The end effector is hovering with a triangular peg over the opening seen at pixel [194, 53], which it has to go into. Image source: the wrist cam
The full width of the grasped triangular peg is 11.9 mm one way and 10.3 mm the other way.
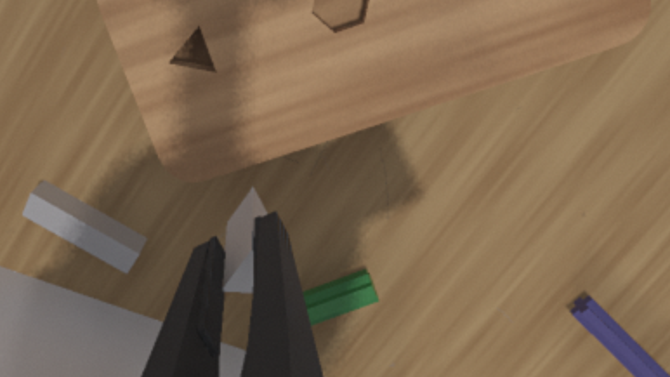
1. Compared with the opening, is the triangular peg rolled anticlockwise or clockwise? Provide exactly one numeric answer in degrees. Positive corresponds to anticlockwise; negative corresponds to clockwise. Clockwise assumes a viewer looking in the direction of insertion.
6.7
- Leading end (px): [251, 211]
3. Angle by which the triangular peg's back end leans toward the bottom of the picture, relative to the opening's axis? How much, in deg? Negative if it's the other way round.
4.2
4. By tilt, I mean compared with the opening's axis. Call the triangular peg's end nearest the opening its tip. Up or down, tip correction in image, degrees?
Down 4.2°
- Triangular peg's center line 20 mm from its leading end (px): [250, 247]
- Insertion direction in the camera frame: [0.05, -0.27, 0.96]
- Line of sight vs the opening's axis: 11.5 degrees
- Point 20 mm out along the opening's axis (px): [183, 67]
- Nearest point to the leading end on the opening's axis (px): [189, 60]
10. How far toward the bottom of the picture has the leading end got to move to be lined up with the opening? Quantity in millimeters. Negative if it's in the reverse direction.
-38
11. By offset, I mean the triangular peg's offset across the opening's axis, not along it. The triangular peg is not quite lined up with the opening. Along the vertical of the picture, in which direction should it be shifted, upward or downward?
Upward
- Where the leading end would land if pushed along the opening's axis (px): [253, 199]
